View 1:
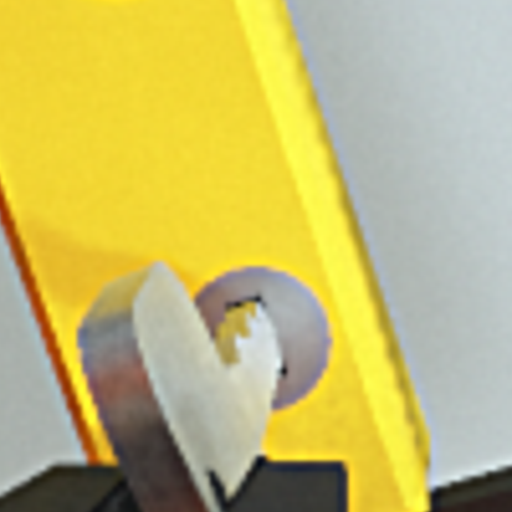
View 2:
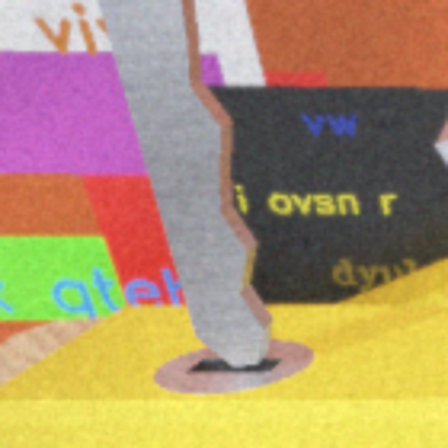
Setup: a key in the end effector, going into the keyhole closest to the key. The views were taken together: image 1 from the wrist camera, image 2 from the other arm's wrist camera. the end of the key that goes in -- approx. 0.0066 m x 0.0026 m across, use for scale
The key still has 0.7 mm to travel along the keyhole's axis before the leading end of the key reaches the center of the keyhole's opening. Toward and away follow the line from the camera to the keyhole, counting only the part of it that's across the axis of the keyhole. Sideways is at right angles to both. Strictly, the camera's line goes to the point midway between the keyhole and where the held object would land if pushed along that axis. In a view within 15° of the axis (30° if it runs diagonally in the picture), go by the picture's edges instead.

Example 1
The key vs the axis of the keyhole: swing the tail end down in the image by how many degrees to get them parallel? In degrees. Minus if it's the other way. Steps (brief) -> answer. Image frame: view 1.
Tip at (253, 323)
50 mm back along its center line: (201, 490)
If it were straight, that would be at (183, 435)
The difference has a component of 55.3 px down in the image
At about 15.71 px/mm, that's 55.3 / 15.71 = 3.5 mm
Its tail end leans asin(3.5 / 50) = 4° that way, so its tip points up in the image
So: -4
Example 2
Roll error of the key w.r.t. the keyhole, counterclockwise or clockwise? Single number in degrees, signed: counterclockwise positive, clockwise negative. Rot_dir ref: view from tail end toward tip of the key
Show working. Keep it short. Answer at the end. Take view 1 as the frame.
Across its tip, its midline runs from (239, 329) to (267, 317)
Matched to the keyhole, that would run from (239, 327) to (268, 318)
So it's rolled about 5° counterclockwise
So: 5
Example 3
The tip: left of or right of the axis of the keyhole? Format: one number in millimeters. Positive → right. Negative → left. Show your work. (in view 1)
Tip at (253, 323), keyhole at (256, 340)
Gap along the axis ≈ 0.7 mm
Pushed straight in, it lands at (254, 322)
Its miss has a component of 1.6 px left
Scale that way ≈ 11.96 px/mm
Offset = 1.6 / 11.96 = 0.1 mm
So: -0.1
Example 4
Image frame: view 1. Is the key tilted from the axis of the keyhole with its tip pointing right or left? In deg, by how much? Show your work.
Tip at (253, 323)
50 mm back along its center line: (201, 490)
If it were straight, that would be at (183, 435)
The difference has a component of 15.7 px right
At about 16.26 px/mm, that's 15.7 / 16.26 = 1.0 mm
Its tail end leans asin(1.0 / 50) = 1° that way, so its tip points left
So: Left, 1 degree
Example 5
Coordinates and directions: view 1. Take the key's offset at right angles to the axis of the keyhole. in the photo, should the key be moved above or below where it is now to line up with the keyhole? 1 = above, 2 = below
2
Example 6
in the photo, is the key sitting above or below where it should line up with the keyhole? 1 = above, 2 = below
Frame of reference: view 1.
1
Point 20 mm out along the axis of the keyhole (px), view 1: (233, 379)
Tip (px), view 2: (250, 360)
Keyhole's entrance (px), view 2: (235, 365)
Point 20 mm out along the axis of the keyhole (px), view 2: (188, 136)
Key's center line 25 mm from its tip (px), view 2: (169, 67)
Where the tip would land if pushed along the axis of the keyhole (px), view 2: (251, 367)
